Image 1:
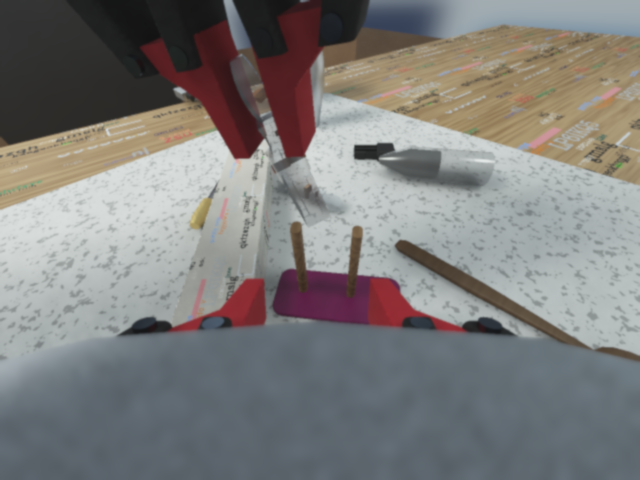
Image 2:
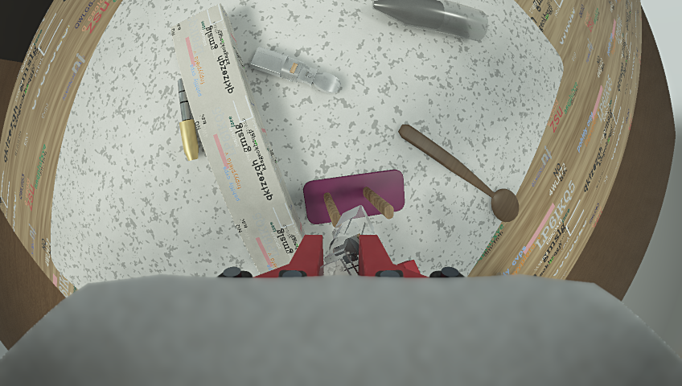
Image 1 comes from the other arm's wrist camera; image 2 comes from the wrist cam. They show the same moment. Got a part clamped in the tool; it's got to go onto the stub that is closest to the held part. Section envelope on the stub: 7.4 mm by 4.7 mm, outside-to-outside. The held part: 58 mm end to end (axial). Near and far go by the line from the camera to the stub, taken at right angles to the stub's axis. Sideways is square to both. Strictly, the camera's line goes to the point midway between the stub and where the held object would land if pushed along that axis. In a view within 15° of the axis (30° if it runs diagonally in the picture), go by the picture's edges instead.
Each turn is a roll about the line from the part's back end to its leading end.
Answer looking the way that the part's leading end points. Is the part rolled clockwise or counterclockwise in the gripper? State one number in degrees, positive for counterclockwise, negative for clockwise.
29
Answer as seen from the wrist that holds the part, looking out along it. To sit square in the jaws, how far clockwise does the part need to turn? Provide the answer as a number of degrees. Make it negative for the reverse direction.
29
